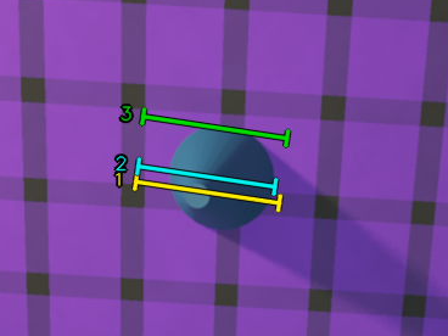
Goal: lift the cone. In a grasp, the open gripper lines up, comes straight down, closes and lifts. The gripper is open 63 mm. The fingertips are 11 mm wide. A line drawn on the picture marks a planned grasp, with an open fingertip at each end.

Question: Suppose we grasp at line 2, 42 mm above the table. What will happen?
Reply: It's held firmly, and lifts cleanly.
